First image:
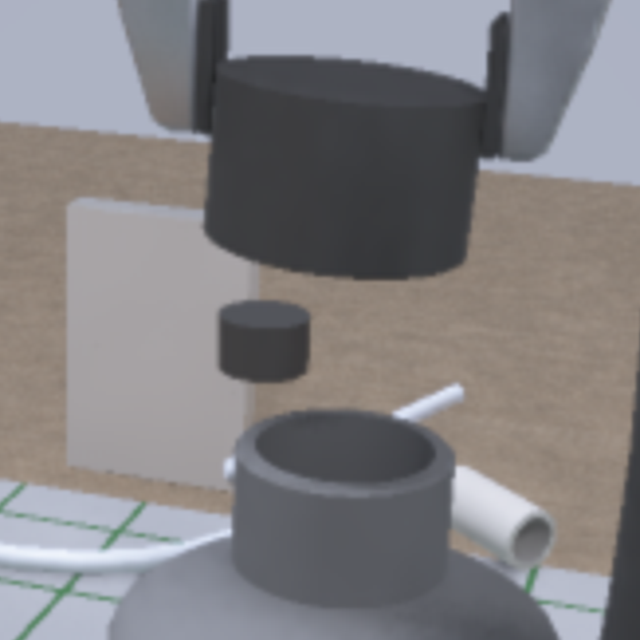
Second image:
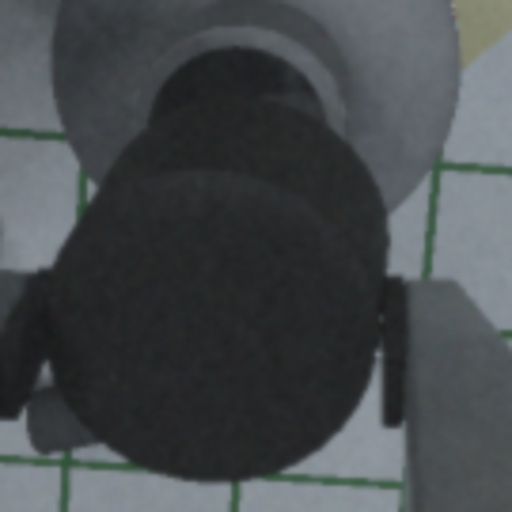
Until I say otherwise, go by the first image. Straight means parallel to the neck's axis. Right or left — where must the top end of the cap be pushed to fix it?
It must be pushed to the left.

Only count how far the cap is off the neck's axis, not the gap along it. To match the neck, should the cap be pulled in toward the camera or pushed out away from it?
Pulled in

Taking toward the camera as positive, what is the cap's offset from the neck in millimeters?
-3 mm

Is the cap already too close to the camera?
No

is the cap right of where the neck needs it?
no
